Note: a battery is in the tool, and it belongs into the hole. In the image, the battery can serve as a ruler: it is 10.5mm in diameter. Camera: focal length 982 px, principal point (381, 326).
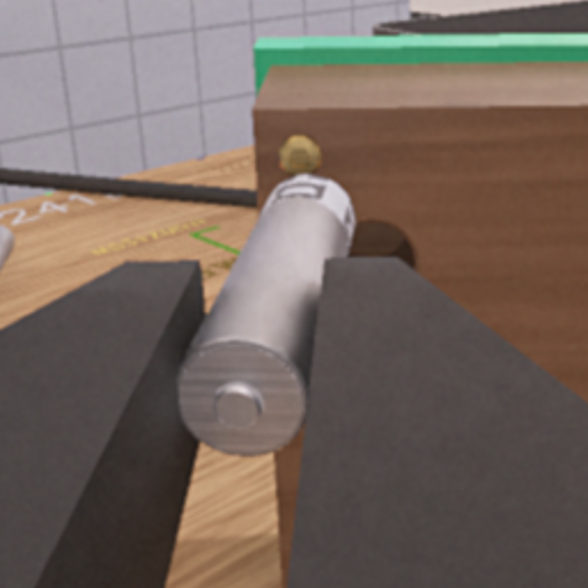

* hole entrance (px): (371, 265)
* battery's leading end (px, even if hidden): (310, 217)
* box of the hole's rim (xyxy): [328, 224, 415, 305]
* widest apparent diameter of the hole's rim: 87 px
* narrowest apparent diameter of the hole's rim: 81 px
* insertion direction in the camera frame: [-0.02, -0.42, 0.91]
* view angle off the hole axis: 21°
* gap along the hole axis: 5.9 mm
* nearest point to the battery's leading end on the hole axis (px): (372, 283)
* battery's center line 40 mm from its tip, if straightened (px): (288, 377)
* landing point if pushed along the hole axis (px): (312, 202)

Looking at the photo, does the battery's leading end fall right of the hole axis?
no

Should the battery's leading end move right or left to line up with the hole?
right

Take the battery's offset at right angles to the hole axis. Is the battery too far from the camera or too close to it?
Too close to the camera, by 7.9 mm.

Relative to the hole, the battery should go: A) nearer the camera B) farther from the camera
B

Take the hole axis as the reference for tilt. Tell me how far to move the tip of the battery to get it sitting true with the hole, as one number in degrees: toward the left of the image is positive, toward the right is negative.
4°

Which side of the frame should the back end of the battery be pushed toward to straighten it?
Right
